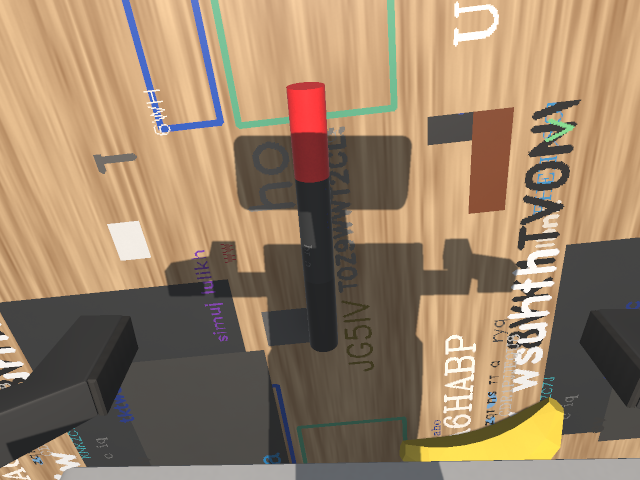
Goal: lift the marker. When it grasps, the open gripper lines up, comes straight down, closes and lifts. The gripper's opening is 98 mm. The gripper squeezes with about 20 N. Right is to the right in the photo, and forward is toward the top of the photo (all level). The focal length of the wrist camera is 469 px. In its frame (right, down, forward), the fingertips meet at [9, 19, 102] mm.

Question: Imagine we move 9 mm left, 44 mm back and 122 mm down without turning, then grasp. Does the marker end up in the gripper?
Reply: Yes.

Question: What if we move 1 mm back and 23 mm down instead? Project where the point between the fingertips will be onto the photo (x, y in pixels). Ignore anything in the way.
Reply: [352, 274]

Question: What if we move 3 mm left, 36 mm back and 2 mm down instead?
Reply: [342, 431]
